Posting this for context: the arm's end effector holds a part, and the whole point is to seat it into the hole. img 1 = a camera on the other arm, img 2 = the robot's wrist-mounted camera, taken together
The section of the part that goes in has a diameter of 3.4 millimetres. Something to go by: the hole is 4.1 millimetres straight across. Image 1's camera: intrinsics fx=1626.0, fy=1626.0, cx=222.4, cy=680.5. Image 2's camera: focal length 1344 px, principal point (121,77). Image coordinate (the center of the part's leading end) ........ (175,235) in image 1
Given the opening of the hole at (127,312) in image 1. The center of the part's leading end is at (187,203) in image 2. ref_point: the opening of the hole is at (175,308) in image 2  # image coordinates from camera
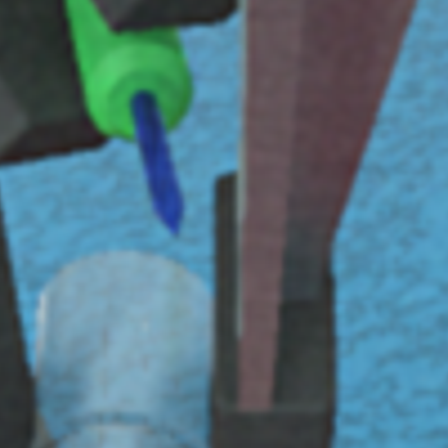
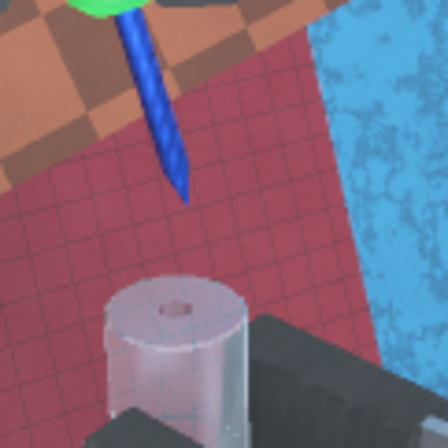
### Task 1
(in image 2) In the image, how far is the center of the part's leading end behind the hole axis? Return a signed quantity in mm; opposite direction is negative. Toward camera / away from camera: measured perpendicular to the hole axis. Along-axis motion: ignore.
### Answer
4
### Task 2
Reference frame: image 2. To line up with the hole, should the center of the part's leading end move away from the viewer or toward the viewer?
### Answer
toward
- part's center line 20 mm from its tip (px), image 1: (150,133)
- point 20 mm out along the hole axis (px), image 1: (134,169)
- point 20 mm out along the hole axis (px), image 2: (170,157)
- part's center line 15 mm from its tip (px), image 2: (152,92)
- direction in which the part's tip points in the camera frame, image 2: [0.29, 0.90, 0.33]
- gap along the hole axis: 12 mm
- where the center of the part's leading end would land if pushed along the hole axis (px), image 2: (190,290)
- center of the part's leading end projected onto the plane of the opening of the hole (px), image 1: (173,322)
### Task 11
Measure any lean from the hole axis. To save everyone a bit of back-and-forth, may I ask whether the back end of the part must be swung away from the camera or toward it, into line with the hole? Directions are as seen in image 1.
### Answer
Toward
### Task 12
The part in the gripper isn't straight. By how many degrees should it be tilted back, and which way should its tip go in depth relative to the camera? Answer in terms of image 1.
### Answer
11°, tip away from the camera
